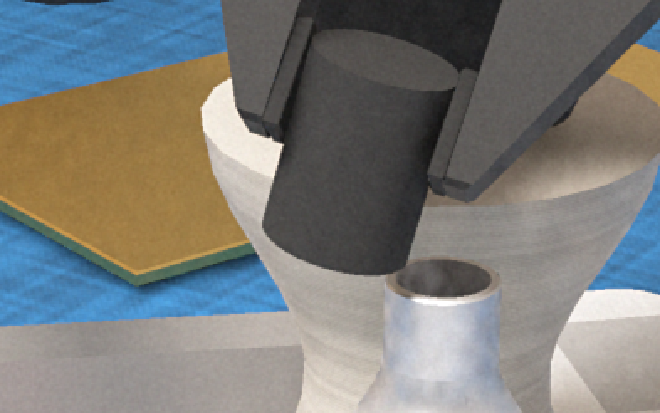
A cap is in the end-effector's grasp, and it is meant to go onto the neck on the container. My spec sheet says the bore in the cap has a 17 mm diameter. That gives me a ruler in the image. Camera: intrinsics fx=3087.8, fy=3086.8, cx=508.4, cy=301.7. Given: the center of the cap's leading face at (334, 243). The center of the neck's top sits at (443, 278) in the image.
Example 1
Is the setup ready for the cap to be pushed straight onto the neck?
Not yet. Swing the cap's back end 14 degrees left, pivoting on its leading end. Move the cap 15.0 mm right and 4.8 mm farther from the camera. Then slide it straight on.

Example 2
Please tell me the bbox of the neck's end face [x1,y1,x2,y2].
[384, 255, 502, 302]

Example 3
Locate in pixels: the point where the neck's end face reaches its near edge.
(443, 302)

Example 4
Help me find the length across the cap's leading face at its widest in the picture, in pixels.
150 px

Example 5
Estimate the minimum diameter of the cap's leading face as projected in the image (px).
54 px

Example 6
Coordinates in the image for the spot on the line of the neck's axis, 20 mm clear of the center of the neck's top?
(448, 142)

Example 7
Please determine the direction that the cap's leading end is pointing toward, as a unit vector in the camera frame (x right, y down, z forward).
[-0.28, 0.89, 0.37]

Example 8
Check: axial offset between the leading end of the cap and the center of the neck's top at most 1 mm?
No

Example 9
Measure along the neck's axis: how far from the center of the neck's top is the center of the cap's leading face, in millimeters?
6.8 mm

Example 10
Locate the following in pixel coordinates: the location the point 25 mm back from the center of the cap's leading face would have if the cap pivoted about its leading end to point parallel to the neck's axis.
(337, 68)

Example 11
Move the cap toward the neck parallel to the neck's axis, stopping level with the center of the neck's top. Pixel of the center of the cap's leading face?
(333, 289)
